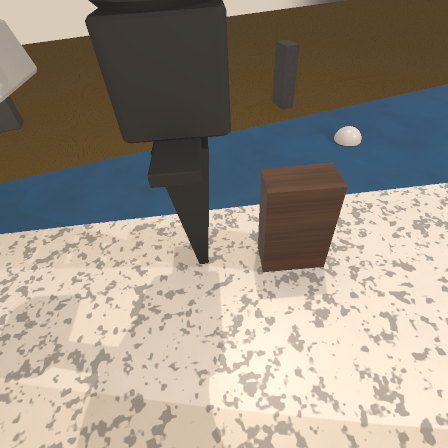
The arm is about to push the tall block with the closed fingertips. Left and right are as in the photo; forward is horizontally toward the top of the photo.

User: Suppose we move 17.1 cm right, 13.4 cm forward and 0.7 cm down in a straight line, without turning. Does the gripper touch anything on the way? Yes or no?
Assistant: Yes
